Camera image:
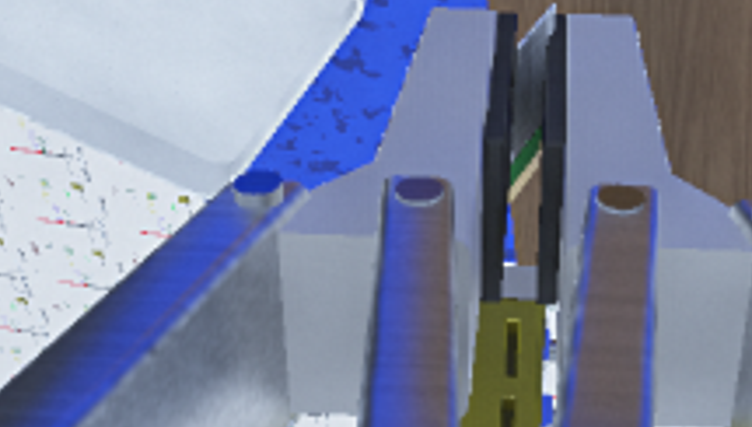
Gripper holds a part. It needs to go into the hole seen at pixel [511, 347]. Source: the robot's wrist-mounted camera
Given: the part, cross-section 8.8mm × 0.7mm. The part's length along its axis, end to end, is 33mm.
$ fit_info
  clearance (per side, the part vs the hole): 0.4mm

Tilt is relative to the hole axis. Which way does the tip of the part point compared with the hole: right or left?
Left
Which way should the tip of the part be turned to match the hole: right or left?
Right
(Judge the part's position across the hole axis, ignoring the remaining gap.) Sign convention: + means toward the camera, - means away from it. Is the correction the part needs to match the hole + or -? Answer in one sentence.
The correction is +.
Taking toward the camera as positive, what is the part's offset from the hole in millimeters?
-11 mm
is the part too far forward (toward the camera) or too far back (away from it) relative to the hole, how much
too far back, 11 mm
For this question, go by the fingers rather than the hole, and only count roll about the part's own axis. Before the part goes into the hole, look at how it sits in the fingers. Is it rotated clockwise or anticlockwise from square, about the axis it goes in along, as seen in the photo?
It's rotated clockwise from square.
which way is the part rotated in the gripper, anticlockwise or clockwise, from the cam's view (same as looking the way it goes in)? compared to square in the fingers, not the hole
clockwise
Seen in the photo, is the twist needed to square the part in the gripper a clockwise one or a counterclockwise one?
It's a counterclockwise twist.
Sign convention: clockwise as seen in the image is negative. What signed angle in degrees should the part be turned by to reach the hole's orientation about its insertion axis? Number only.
28
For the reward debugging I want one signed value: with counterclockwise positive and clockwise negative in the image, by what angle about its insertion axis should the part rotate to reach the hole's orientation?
28°
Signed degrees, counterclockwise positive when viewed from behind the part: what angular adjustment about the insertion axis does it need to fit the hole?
+28
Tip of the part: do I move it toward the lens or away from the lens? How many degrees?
Toward the lens, 3°
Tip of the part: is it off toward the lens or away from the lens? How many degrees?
Away from the lens, 3°
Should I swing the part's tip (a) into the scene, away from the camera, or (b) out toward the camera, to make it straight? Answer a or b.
b
